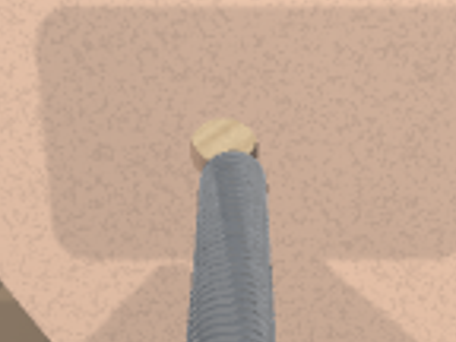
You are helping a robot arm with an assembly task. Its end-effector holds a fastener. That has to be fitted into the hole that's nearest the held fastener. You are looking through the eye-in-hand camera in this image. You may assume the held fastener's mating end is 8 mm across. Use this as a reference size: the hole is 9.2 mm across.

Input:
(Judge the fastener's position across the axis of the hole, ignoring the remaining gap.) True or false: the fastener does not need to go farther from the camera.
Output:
False
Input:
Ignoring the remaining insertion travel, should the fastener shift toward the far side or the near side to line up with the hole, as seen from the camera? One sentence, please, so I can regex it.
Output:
It should shift toward the far side.
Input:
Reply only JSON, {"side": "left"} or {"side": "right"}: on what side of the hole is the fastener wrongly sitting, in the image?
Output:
{"side": "right"}
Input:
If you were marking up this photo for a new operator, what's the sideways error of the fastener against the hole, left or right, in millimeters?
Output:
Right, 1.2 mm
